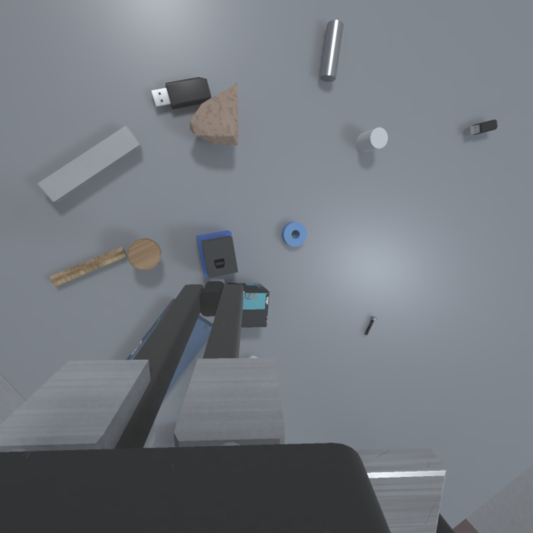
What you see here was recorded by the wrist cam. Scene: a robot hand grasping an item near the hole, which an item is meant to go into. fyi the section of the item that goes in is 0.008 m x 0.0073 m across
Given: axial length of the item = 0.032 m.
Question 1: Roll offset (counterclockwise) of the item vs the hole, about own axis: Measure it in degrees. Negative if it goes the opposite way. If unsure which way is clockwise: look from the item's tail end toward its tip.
-8
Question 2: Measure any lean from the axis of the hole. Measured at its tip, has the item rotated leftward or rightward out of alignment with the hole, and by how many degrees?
Rightward, 13°
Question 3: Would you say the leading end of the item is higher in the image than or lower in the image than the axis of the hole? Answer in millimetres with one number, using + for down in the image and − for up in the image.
-1.8
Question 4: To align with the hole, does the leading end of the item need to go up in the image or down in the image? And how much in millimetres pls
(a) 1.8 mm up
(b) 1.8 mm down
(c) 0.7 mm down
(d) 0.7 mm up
b
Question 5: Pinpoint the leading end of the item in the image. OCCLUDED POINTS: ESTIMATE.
(217, 285)
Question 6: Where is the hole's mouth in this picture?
(219, 263)
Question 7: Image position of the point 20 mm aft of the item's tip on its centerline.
(213, 296)
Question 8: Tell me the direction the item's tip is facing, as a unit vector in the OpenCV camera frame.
[-0.04, -0.24, 0.97]
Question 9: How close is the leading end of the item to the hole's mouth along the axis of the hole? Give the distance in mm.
Can't tell exactly when looking along the axis: probably 67 to 95 mm. A side view would settle it.
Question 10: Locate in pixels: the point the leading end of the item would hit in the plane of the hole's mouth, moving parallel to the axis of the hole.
(205, 262)
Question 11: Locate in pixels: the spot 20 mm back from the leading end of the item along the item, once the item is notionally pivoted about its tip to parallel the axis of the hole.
(222, 294)
